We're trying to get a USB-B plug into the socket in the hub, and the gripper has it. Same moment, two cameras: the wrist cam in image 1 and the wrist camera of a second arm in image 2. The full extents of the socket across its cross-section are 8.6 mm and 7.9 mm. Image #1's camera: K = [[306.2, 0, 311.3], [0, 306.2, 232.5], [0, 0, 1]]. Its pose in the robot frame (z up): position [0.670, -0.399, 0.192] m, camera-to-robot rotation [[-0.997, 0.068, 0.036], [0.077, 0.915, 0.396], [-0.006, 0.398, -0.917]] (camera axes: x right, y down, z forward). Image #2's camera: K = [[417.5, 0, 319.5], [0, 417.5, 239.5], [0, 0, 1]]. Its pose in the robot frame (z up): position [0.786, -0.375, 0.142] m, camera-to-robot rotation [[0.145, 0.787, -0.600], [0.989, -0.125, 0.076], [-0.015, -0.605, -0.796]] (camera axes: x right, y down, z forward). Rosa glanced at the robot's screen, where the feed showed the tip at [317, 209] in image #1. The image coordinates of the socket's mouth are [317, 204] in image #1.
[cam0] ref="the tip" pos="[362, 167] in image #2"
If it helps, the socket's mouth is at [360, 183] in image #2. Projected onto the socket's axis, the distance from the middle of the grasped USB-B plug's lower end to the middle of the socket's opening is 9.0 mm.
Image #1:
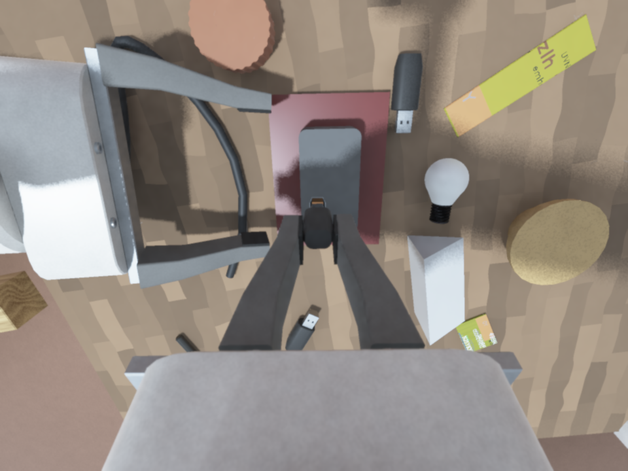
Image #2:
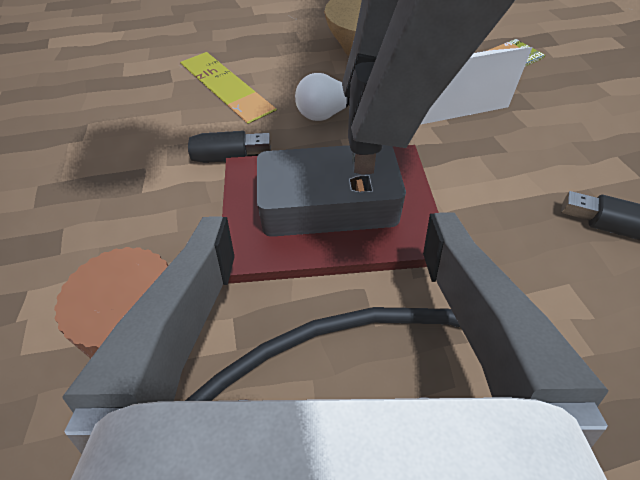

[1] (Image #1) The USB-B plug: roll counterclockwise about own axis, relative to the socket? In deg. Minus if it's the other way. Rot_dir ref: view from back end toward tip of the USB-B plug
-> 0.0
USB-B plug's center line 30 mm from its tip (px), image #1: [318, 231]
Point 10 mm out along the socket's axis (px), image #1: [317, 210]
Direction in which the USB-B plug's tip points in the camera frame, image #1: [0.01, -0.40, 0.92]
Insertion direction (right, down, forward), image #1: [0.01, -0.40, 0.92]
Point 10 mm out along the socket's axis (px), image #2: [362, 165]
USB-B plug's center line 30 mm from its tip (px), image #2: [368, 98]
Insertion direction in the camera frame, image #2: [0.01, 0.60, 0.80]
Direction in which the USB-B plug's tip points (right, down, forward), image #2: [0.01, 0.60, 0.80]
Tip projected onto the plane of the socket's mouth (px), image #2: [361, 184]
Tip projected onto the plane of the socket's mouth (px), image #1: [317, 204]
